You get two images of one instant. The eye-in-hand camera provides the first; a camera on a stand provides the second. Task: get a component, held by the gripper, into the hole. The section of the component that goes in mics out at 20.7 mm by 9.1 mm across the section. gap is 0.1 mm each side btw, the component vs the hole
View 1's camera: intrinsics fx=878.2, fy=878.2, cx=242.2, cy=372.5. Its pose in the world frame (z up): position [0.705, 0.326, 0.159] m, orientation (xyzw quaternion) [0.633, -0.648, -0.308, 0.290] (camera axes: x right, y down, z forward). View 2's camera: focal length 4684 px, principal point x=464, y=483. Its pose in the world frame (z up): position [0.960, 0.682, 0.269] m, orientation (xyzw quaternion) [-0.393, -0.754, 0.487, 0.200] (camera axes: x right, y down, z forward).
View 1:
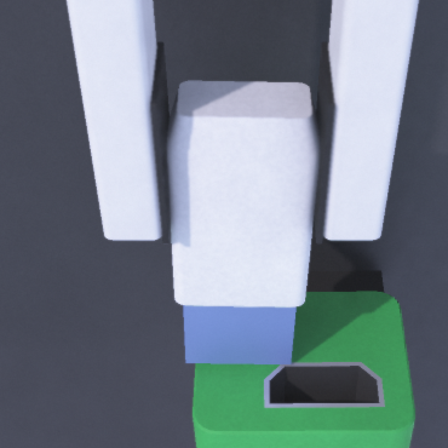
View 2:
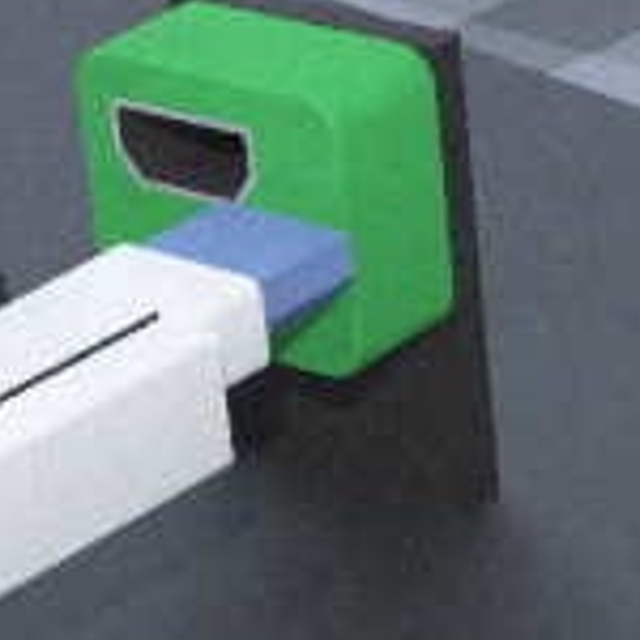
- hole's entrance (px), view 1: x=323, y=384
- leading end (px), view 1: x=238, y=347
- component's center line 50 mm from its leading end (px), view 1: x=243, y=132
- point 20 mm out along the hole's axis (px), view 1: x=327, y=312
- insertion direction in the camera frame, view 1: [0.03, 0.64, 0.77]
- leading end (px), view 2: x=291, y=250
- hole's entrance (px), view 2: x=184, y=154
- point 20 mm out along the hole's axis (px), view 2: x=75, y=213
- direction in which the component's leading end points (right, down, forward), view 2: [0.65, -0.40, 0.65]
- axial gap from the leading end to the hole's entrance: 0.7 mm
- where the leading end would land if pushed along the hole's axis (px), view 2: x=295, y=248
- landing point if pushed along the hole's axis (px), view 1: x=238, y=349
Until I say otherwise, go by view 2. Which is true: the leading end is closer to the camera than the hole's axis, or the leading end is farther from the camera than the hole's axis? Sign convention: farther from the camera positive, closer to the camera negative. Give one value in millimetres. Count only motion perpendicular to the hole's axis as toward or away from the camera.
-9.3
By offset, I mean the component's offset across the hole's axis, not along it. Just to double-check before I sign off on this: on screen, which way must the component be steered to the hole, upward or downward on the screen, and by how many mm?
Upward, 16.5 mm
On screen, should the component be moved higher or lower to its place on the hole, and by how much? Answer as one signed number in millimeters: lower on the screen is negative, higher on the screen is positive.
+16.5 mm
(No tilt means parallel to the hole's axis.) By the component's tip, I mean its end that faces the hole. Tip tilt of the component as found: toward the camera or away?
As found, the tip is tilted 3° toward the camera.
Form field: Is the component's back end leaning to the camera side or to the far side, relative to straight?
The back end leans 3° to the far side.
